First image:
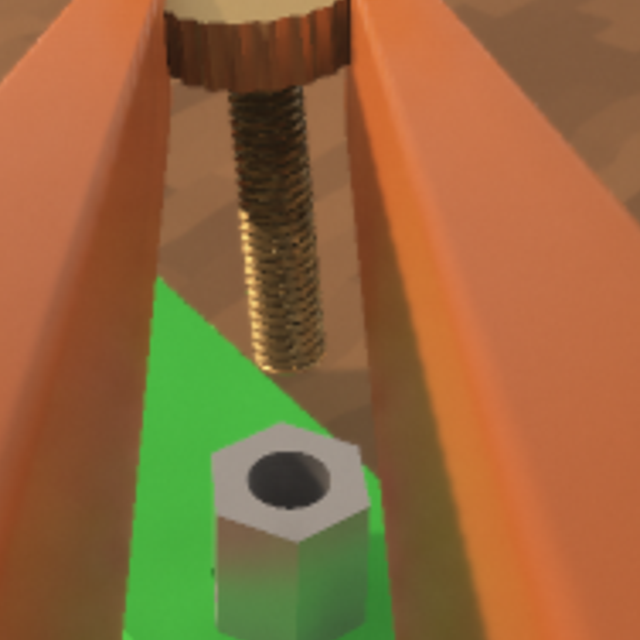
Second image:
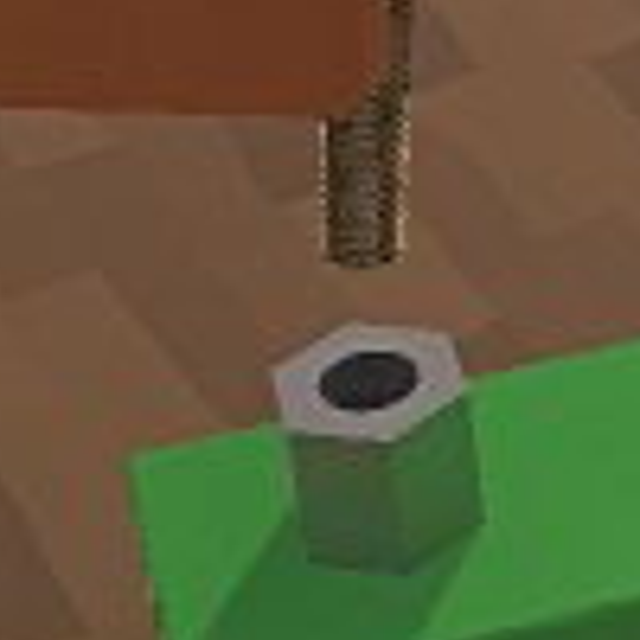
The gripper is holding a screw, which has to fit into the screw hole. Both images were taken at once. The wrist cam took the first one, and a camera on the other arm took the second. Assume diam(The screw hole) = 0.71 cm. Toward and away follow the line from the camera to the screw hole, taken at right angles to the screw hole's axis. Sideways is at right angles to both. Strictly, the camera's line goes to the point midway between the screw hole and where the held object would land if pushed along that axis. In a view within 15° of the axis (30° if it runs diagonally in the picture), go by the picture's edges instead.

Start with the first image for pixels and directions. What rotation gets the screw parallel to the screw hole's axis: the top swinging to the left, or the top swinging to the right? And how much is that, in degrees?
5° right
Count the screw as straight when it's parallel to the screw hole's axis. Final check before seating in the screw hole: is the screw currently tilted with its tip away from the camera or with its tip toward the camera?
It is tilted with its tip 6° toward the camera.
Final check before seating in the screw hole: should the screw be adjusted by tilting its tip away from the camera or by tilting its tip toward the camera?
It should be adjusted by tilting its tip 6° away from the camera.
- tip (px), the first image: (290, 356)
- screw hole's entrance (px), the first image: (289, 479)
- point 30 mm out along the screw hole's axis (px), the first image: (292, 165)
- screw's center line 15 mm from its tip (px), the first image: (274, 186)
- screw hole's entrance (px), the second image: (369, 380)
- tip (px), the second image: (361, 251)
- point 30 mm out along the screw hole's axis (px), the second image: (317, 33)
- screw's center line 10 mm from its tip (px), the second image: (364, 131)
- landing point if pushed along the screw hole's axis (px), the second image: (380, 382)
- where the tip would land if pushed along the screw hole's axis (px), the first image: (289, 472)
